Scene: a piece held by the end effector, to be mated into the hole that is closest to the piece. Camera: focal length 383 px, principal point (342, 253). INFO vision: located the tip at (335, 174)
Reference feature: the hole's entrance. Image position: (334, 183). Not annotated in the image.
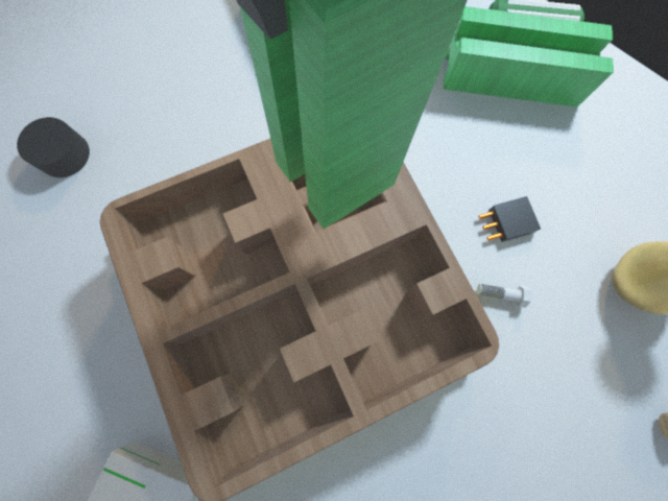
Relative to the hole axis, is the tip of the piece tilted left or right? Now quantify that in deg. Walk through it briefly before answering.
Tip at (335, 174)
50 mm back along its center line: (339, 101)
If it were straight, that would be at (337, 108)
The difference has a component of 2.4 px right
At about 3.08 px/mm, that's 2.4 / 3.08 = 0.8 mm
Its tail end leans asin(0.8 / 50) = 1° that way, so its tip points left
Answer: 1 deg left

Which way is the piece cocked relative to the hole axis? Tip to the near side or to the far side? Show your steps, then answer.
Tip at (335, 174)
50 mm back along its center line: (339, 101)
If it were straight, that would be at (337, 108)
The difference has a component of 6.8 px to the far side
At about 2.72 px/mm, that's 6.8 / 2.72 = 2.5 mm
Its tail end leans asin(2.5 / 50) = 3° that way, so its tip points to the near side
Answer: Near side

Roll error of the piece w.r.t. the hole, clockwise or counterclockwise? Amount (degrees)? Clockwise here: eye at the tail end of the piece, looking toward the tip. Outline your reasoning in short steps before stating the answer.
Across its tip, its midline runs from (301, 194) to (367, 155)
Matched to the hole, that would run from (298, 189) to (370, 160)
So it's rolled about 9° counterclockwise
Answer: 9 deg counterclockwise

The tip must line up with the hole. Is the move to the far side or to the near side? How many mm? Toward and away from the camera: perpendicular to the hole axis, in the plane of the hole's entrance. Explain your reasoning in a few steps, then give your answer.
Tip at (335, 174), hole at (334, 183)
Gap along the axis ≈ 39.5 mm
Pushed straight in, it lands at (334, 205)
Its miss has a component of 22.4 px to the near side
Scale that way ≈ 1.69 px/mm
Offset = 22.4 / 1.69 = 13.3 mm
Answer: 13.3 mm to the far side

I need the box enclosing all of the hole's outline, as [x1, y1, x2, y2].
[287, 141, 382, 228]

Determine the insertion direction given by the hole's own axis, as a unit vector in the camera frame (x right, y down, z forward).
[-0.03, 0.23, 0.97]

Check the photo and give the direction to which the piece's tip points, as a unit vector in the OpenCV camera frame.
[-0.05, 0.28, 0.96]
